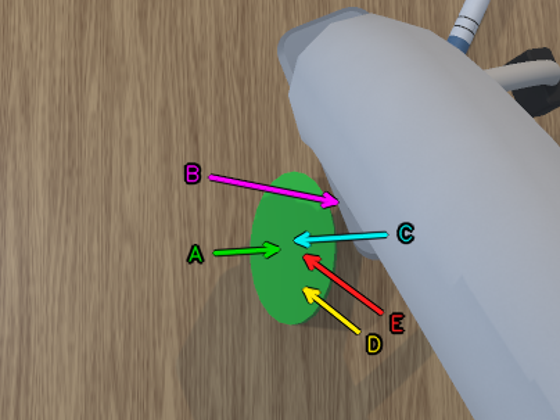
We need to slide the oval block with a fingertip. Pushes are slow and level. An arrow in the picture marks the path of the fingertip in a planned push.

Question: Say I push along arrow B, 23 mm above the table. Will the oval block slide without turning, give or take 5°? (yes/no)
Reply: no
